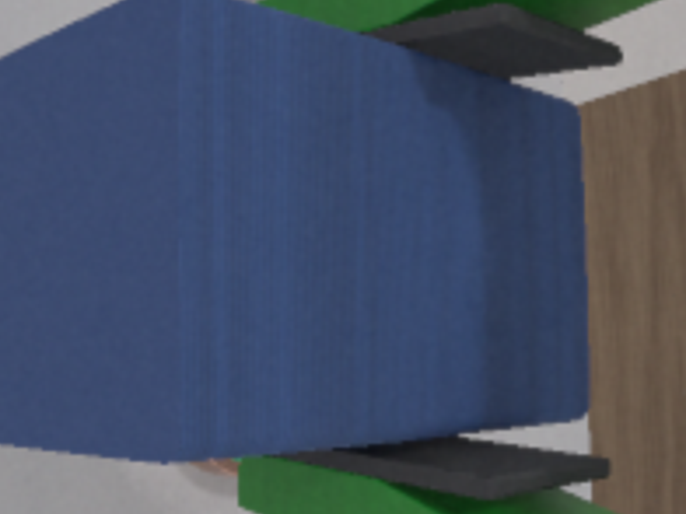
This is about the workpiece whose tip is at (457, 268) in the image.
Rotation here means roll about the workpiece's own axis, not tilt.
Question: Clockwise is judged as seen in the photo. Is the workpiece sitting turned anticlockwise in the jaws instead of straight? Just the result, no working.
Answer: yes
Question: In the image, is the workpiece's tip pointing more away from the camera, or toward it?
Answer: away
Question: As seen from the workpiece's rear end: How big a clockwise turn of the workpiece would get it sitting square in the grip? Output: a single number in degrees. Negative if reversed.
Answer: +4
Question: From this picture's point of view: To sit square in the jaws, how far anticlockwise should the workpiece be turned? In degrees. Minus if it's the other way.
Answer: -4
